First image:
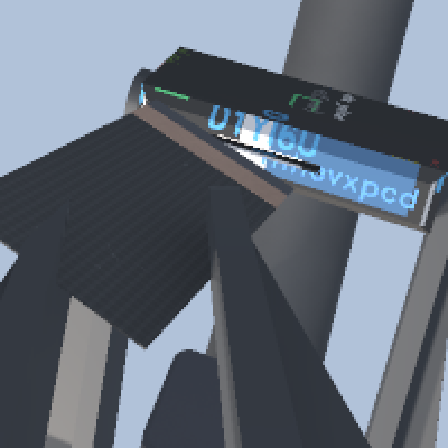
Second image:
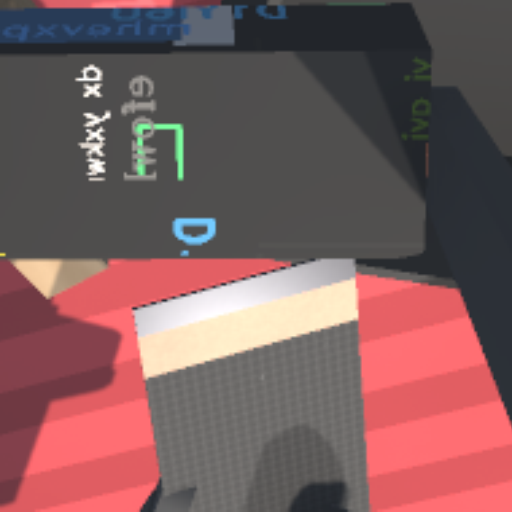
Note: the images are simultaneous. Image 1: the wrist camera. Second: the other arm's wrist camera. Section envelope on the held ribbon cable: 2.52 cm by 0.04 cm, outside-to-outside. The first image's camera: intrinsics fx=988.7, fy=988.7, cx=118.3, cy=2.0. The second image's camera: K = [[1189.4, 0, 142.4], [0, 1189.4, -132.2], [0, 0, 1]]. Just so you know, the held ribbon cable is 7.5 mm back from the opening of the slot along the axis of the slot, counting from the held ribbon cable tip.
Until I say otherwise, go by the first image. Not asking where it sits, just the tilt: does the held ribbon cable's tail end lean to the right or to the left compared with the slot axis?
Left

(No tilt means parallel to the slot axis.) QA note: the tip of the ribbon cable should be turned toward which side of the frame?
Left

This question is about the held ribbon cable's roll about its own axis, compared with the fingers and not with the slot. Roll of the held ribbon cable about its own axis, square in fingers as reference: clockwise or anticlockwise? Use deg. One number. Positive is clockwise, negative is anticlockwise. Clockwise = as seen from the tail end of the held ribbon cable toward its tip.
29

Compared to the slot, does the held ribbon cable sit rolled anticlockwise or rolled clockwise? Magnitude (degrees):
Clockwise, 15 degrees

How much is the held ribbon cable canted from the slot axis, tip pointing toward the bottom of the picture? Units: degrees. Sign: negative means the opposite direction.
8

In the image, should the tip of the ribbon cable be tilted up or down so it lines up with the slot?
up
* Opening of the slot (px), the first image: (241, 146)
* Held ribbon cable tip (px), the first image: (223, 143)
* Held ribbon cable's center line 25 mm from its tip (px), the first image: (163, 187)
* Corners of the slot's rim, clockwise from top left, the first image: (168, 121), (319, 167), (318, 172), (167, 126)
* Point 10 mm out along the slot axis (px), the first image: (225, 170)
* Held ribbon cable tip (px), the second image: (244, 278)
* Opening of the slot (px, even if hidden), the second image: (229, 235)
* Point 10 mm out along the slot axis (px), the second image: (230, 316)
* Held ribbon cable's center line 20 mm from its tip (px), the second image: (259, 411)
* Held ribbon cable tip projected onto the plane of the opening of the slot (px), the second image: (244, 218)
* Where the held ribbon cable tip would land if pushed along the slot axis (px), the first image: (235, 126)
